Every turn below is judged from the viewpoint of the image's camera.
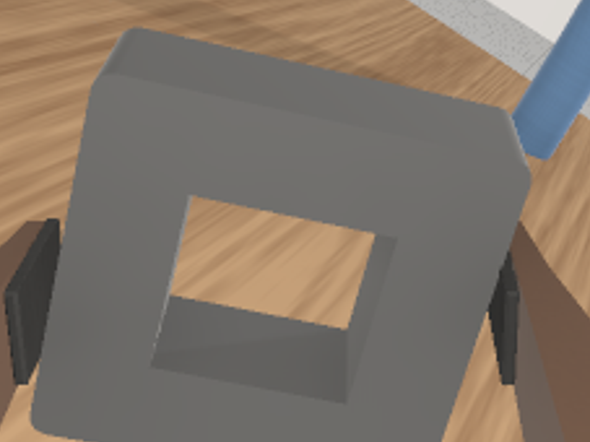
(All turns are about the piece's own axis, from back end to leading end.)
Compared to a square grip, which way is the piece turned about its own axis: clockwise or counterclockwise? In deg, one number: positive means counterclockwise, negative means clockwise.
-14
